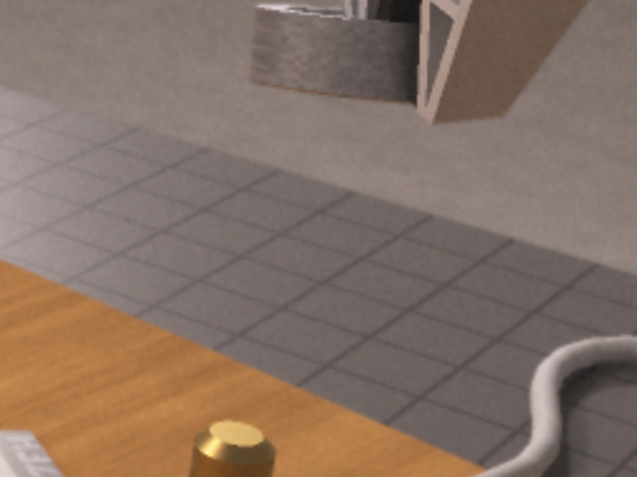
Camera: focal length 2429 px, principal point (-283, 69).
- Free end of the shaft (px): (236, 433)
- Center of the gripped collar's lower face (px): (367, 91)
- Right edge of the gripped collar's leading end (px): (489, 104)
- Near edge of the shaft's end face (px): (234, 444)
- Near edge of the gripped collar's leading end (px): (366, 100)
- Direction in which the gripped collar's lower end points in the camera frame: [-0.08, 0.99, 0.08]
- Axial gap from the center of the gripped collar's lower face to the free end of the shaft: 40.3 mm
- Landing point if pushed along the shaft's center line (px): (314, 427)
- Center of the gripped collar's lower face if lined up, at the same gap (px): (286, 94)

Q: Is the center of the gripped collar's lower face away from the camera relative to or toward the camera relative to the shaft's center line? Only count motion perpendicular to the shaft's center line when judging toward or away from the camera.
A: Away

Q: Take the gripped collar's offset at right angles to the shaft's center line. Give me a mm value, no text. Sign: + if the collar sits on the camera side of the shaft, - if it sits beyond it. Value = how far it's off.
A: -5.1

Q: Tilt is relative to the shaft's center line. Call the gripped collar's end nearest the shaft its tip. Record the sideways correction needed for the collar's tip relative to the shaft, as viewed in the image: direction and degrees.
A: Left, 3°

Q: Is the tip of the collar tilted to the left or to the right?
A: The tip is tilted to the right.

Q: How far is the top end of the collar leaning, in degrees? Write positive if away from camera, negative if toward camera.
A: +13°

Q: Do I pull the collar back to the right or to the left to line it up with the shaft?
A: left
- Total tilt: 14 degrees
